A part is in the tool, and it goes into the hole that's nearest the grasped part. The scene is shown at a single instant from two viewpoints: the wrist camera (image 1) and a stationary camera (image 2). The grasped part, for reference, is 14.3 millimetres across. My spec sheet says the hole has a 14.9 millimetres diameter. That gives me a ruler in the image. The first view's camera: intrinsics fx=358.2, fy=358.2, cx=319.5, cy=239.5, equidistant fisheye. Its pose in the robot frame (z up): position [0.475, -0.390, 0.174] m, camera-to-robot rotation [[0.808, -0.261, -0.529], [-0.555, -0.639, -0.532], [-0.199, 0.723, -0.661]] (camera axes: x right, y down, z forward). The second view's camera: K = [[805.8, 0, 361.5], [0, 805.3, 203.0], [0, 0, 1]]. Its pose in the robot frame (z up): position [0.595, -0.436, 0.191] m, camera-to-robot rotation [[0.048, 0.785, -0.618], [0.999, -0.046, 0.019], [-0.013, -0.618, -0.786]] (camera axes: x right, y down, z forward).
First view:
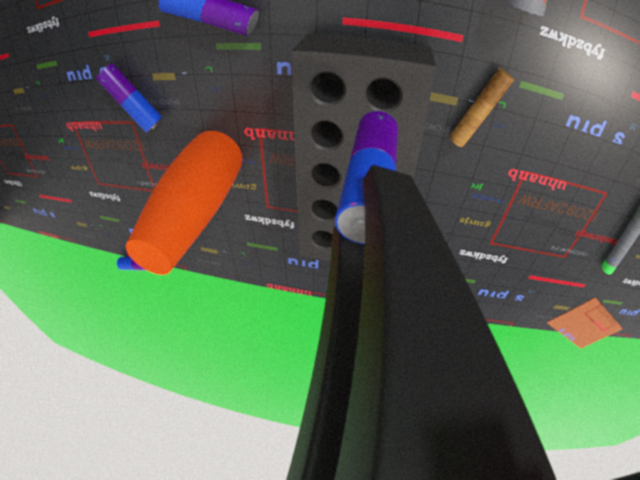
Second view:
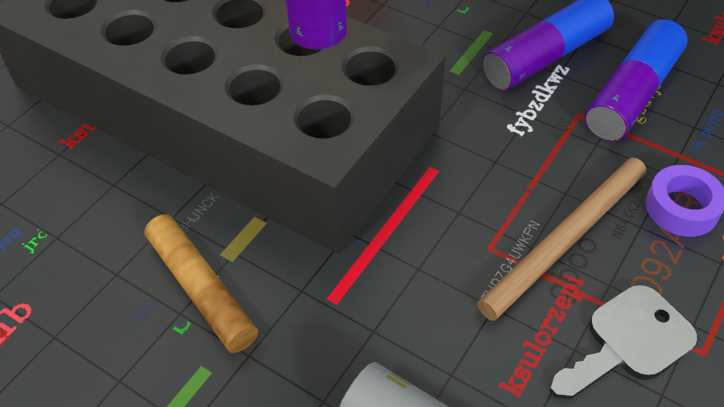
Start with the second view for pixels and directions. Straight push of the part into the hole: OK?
Yes. It's lined up and straight, so slide it straight in.
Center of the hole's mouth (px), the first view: [383, 95]
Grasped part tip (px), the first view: [378, 128]
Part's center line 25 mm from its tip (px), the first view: [372, 167]
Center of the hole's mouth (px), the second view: [324, 116]
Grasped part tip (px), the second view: [318, 31]
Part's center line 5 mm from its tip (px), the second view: [317, 15]
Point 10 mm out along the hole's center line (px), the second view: [322, 89]
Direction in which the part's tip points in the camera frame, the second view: [0.01, 0.62, 0.79]
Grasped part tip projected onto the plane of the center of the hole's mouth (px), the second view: [324, 115]
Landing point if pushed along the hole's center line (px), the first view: [382, 95]
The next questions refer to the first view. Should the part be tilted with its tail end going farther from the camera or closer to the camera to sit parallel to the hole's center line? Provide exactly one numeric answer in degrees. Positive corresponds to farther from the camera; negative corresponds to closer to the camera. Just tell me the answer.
0
